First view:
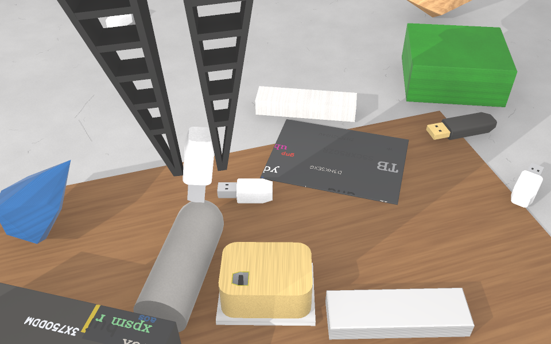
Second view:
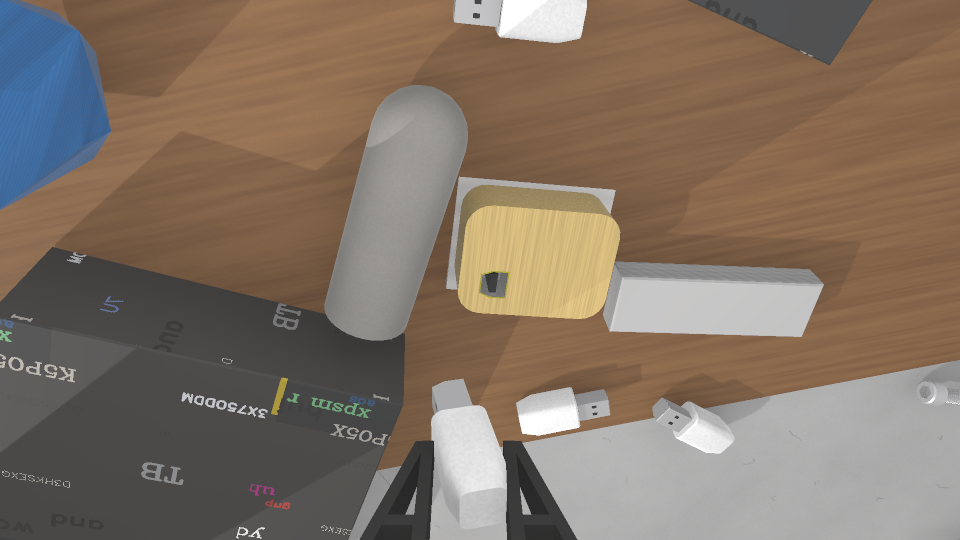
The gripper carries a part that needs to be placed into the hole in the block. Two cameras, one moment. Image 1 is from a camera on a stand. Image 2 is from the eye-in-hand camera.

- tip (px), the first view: (195, 196)
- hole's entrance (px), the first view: (240, 278)
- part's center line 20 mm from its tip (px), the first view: (198, 161)
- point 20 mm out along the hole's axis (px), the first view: (238, 250)
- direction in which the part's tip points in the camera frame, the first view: [-0.15, 0.76, 0.64]
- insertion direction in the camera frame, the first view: [0.01, 0.78, 0.62]
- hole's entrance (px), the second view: (493, 284)
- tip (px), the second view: (447, 393)
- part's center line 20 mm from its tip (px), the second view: (466, 455)
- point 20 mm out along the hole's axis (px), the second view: (501, 317)
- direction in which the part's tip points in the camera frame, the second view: [-0.22, -0.48, 0.85]
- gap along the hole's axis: 55.0 mm
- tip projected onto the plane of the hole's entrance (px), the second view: (438, 283)
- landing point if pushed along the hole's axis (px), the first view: (206, 279)
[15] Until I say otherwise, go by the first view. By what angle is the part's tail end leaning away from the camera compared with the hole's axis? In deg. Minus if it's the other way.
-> -3
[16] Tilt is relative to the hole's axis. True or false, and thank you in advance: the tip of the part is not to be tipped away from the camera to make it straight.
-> True
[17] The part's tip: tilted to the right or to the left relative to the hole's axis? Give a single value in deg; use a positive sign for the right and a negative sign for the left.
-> -8
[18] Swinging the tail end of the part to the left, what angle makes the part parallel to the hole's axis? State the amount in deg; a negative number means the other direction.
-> 8
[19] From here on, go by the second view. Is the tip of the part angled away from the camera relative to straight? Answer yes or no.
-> no
